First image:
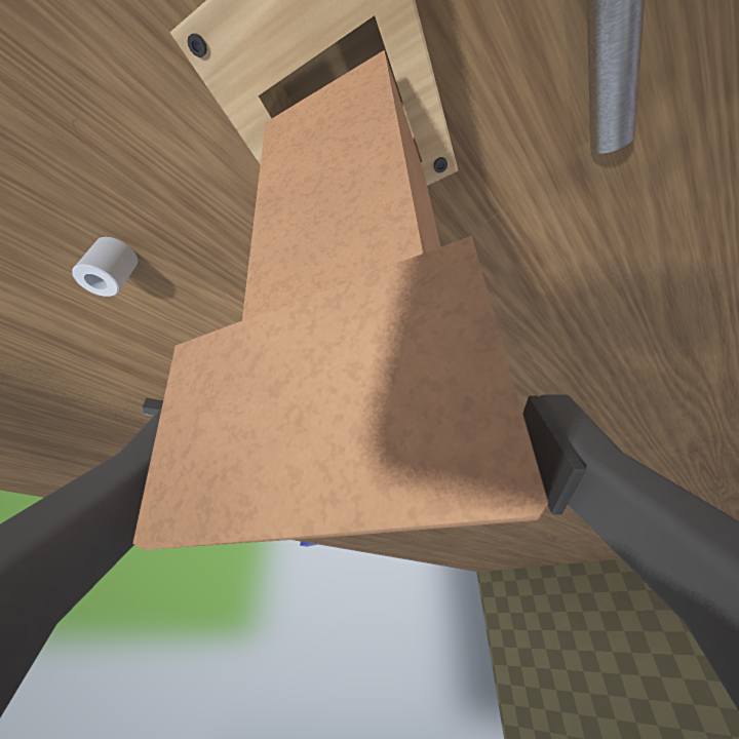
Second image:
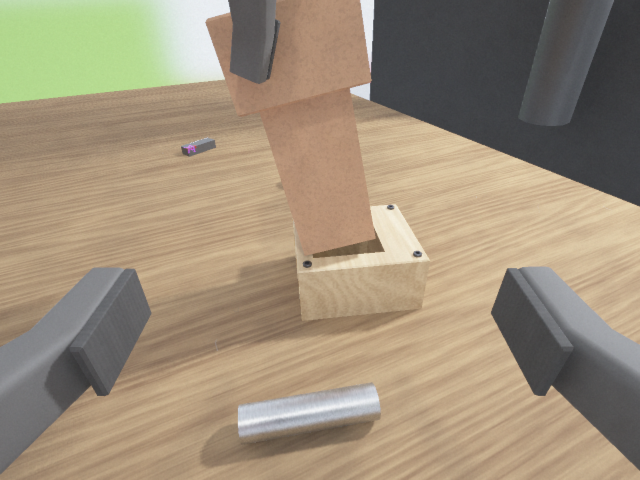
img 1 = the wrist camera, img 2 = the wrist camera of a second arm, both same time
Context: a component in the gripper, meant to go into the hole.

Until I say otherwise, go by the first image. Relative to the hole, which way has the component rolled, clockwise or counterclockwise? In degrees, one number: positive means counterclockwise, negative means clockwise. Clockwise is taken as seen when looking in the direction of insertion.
-1

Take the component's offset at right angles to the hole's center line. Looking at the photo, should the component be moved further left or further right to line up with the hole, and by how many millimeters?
Further left, 2.8 mm

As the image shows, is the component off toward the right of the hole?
Yes

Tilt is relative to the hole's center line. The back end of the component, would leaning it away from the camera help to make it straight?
No

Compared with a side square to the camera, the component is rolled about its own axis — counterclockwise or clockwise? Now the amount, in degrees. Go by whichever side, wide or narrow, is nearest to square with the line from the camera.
counterclockwise, 22°

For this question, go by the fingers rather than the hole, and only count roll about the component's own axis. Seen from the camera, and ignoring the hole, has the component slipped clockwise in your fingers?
No

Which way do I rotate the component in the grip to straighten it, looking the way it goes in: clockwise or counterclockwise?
clockwise

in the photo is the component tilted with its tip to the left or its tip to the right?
left

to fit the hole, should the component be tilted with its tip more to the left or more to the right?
right

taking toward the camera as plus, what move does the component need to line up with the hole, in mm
+4.1 mm

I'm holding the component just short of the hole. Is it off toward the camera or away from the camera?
It's off away from the camera.
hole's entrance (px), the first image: (345, 130)
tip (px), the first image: (351, 151)
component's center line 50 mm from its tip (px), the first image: (360, 259)
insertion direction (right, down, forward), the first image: [0.00, -0.80, 0.60]
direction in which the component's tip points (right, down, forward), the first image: [-0.07, -0.89, 0.44]
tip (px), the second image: (335, 228)
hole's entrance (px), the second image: (343, 235)
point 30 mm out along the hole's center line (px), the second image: (343, 191)
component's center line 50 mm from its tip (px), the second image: (316, 151)
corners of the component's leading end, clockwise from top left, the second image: (301, 219), (361, 204), (375, 238), (304, 255)
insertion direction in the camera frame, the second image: [0.03, 0.83, 0.56]
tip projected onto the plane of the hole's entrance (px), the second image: (335, 235)
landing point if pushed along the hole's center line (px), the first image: (352, 145)

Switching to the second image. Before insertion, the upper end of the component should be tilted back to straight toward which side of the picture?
Right

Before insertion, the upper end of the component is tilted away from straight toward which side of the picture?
Left
